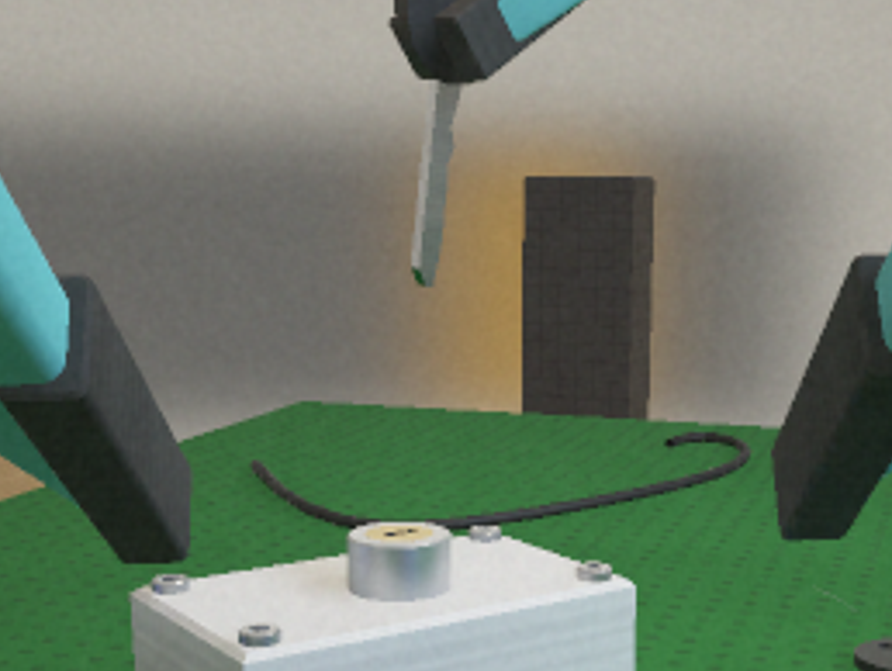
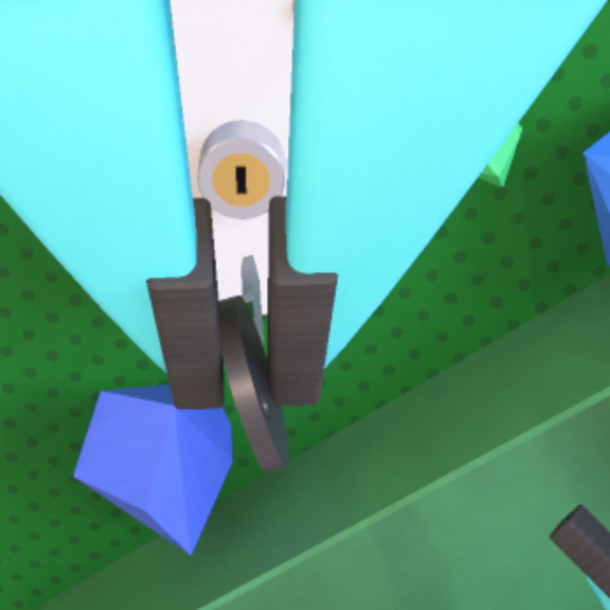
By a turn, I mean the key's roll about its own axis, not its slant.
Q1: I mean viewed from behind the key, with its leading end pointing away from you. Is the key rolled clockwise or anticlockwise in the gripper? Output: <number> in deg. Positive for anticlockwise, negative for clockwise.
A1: 16
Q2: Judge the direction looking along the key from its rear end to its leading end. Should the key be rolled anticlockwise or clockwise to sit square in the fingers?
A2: clockwise
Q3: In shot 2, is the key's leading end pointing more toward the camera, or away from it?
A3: away
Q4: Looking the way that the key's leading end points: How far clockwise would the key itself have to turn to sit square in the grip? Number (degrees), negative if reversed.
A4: 16
